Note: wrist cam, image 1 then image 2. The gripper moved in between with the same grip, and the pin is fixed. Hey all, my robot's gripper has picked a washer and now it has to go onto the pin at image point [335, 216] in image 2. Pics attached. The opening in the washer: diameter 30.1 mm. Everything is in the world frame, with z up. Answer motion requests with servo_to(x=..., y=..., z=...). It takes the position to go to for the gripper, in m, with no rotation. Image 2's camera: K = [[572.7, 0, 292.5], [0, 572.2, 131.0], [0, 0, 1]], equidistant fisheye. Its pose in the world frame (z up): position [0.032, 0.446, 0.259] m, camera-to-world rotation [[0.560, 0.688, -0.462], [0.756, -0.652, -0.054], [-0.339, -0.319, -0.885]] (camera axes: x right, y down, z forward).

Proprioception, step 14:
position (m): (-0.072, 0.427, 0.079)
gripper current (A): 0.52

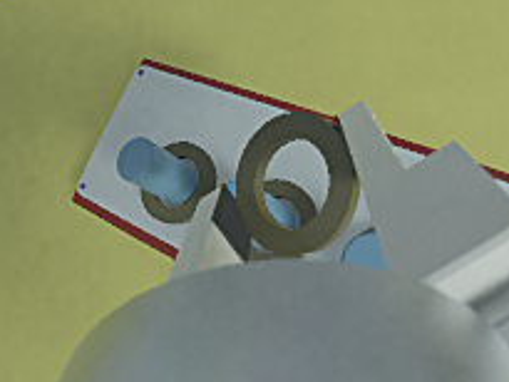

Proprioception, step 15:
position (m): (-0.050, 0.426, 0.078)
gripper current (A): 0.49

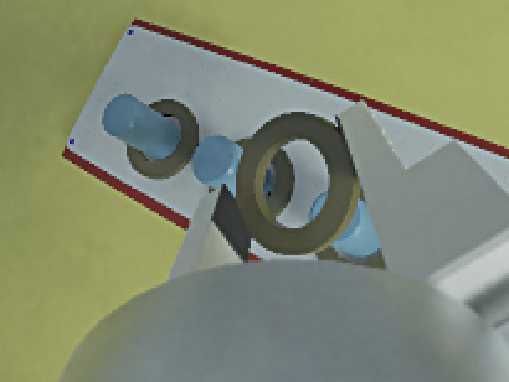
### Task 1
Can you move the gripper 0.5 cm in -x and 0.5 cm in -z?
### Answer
servo_to(x=-0.055, y=0.426, z=0.073)
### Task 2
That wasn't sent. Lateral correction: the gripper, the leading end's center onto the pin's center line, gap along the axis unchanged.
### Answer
servo_to(x=-0.048, y=0.425, z=0.078)
